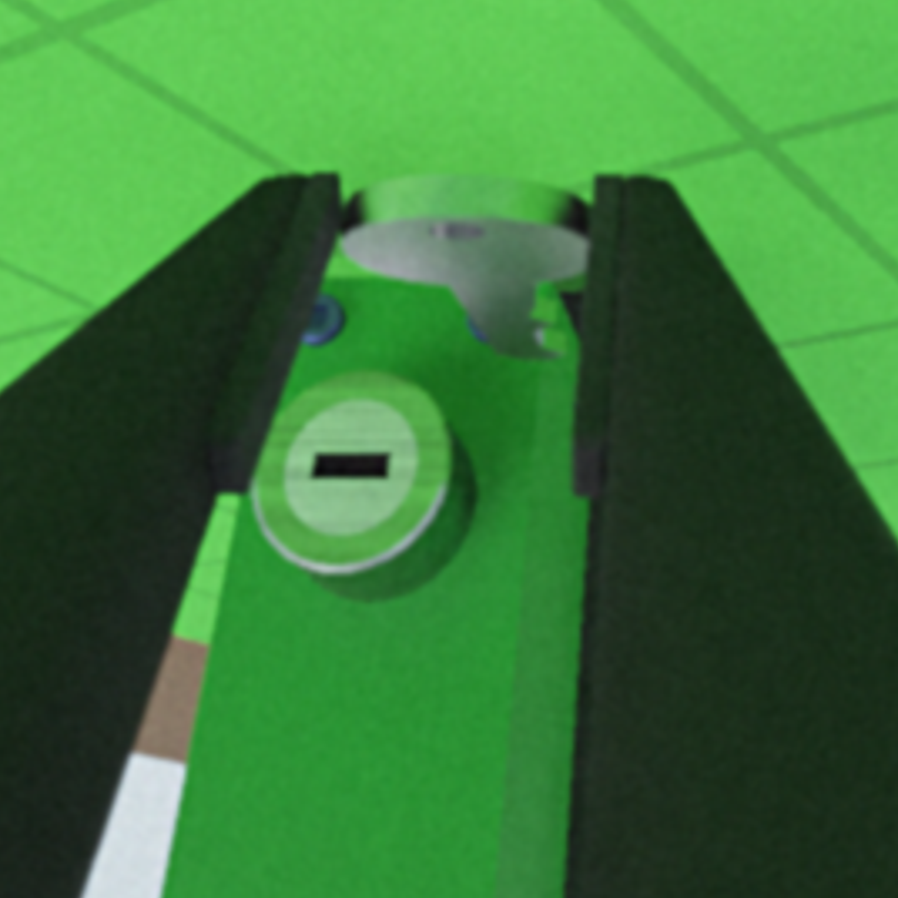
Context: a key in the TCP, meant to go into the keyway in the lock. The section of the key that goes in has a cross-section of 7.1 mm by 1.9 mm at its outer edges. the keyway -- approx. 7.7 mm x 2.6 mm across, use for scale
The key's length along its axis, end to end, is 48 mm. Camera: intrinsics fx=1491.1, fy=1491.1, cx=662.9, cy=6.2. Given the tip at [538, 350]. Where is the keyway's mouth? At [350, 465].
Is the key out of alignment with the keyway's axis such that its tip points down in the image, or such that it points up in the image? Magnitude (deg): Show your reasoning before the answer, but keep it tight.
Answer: Tip at [538, 350]
30 mm back along its center line: [490, 267]
If it were straight, that would be at [469, 206]
The difference has a component of 59.0 px down in the image
At about 11.33 px/mm, that's 59.0 / 11.33 = 5.2 mm
Its back end leans asin(5.2 / 30) = 10° that way, so its tip points up in the image
So: Up, 10°

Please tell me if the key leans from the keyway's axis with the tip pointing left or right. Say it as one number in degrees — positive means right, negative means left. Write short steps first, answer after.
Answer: Tip at [538, 350]
30 mm back along its center line: [490, 267]
If it were straight, that would be at [469, 206]
The difference has a component of 24.6 px right
At about 12.28 px/mm, that's 24.6 / 12.28 = 2.0 mm
Its back end leans asin(2.0 / 30) = 4° that way, so its tip points left
So: -4

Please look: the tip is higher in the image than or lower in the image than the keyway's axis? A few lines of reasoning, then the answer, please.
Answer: Tip at [538, 350], keyway at [350, 465]
Gap along the axis ≈ 2.9 mm
Pushed straight in, it lands at [543, 362]
Its miss has a component of 96.0 px up in the image
Scale that way ≈ 10.01 px/mm
Offset = 96.0 / 10.01 = 9.6 mm
So: Higher
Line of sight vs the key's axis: 15°
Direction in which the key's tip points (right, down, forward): [0.05, 0.43, 0.90]
